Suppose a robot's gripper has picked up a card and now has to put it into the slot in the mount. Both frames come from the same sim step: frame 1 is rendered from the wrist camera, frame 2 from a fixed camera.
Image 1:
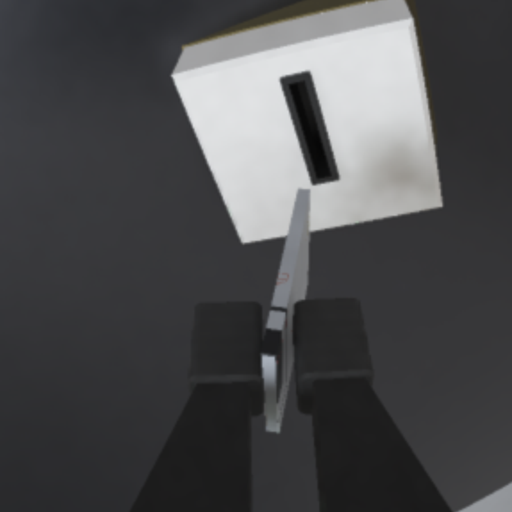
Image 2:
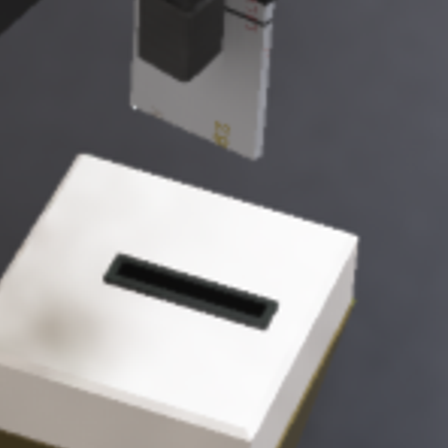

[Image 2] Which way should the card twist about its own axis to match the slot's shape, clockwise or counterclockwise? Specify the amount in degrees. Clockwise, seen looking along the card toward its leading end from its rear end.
15° counterclockwise
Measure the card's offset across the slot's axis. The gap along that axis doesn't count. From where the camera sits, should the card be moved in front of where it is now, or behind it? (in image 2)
in front
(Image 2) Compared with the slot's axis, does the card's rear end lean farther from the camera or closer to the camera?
farther
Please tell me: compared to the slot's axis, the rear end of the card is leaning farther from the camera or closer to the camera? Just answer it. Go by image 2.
farther
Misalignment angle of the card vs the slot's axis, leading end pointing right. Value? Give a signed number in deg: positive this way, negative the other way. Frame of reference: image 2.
0
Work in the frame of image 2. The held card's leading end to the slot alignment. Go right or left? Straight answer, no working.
right
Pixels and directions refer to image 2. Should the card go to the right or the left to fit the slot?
It should go to the right.
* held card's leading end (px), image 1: x=303, y=238
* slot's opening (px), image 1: x=311, y=132
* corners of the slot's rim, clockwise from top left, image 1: x=287, y=84, x=304, y=80, x=331, y=176, x=316, y=179
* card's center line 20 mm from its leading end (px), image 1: x=284, y=331
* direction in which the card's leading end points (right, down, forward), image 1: [0.18, -0.65, 0.74]
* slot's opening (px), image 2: x=191, y=289
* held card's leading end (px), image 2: x=195, y=130
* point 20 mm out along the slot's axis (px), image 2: x=197, y=198
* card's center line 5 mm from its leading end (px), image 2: x=197, y=103
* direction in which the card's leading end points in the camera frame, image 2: [-0.11, 0.76, 0.64]
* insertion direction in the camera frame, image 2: [-0.11, 0.66, 0.74]
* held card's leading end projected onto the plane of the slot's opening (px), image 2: x=186, y=280
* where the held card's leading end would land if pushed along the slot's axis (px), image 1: x=305, y=139
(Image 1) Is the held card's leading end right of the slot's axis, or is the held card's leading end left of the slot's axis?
left
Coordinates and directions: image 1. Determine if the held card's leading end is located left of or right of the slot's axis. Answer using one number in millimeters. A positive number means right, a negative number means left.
-1.3
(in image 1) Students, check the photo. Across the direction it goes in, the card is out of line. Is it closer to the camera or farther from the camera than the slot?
Farther
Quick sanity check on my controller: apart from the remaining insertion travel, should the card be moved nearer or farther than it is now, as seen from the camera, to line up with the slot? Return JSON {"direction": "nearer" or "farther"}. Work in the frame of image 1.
{"direction": "nearer"}
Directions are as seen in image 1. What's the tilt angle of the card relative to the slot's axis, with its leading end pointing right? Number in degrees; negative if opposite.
7
